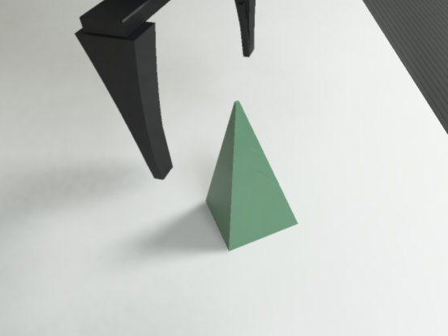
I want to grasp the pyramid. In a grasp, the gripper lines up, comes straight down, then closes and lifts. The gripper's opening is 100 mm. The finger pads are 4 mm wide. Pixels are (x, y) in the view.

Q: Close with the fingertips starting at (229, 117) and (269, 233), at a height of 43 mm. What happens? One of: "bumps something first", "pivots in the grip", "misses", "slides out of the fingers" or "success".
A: success
